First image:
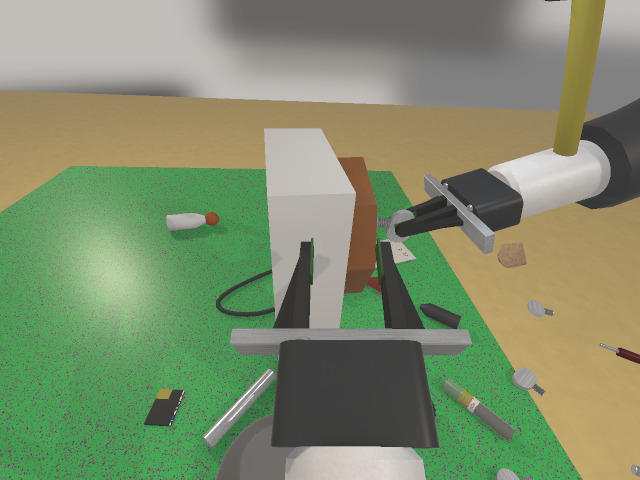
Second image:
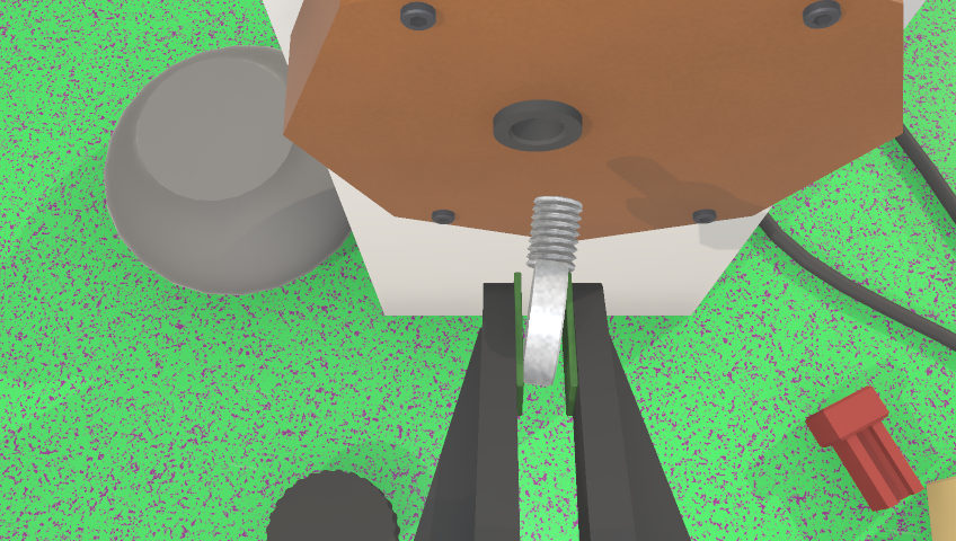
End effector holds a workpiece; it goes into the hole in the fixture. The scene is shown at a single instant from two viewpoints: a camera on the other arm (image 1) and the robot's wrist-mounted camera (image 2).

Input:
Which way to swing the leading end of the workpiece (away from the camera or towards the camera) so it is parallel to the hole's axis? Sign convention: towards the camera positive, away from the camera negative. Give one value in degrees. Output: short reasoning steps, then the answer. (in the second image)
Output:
If it were straight, the workpiece would be seen about 67° from end-on
It's seen about 77° from end-on
Its rear end leans 77 - 67 = 10° away from the camera, so its leading end points towards the camera
So: -10
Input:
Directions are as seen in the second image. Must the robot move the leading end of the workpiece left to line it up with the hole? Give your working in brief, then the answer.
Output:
Leading end at [558, 201], hole at [537, 132]
Gap along the axis ≈ 12.1 mm
Pushed straight in, it lands at [556, 132]
Its miss has a component of 18.9 px right
Scale that way ≈ 6.19 px/mm
Offset = 18.9 / 6.19 = 3.1 mm
So: yes
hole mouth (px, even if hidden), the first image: [361, 224]
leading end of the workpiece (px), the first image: [375, 221]
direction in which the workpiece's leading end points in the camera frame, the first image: [-0.97, -0.17, -0.16]
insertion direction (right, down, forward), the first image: [-0.98, 0.06, -0.17]
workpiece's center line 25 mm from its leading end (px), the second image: [538, 358]
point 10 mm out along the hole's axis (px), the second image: [538, 188]
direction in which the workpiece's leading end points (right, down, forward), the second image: [0.13, -0.98, 0.14]
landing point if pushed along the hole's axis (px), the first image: [359, 222]
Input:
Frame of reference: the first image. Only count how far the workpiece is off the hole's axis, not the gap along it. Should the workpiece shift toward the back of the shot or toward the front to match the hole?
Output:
Toward the front
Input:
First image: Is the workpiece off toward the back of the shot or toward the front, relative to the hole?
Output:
Toward the back
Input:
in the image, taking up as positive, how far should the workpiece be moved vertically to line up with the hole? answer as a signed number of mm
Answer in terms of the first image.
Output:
-1.5 mm
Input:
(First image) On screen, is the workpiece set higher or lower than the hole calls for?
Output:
higher
